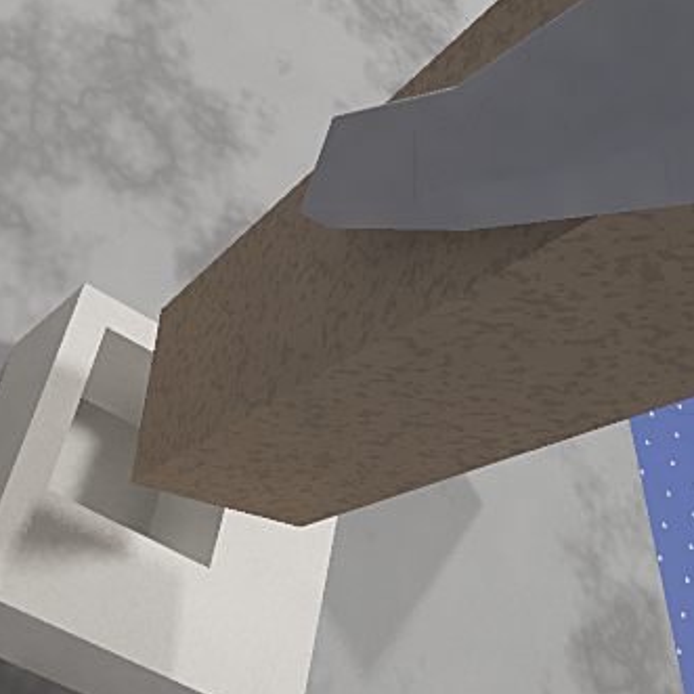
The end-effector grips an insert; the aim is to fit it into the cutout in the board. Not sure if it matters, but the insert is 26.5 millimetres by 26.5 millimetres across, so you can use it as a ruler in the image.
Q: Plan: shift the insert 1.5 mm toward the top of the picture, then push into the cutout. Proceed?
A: No. Tilt the insert's back end 8 degrees away from the viewer, pivoting on its tip. Twist it 10 degrees clockwise, as seen from its back end. Then make that move, and slide it straight in.
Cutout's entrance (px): (156, 444)
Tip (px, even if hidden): (227, 417)
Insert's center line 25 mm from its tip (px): (308, 369)
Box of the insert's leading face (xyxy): [133, 315, 310, 523]
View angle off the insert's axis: 29 degrees
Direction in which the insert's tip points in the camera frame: [-0.36, 0.40, 0.84]
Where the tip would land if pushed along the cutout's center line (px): (155, 455)
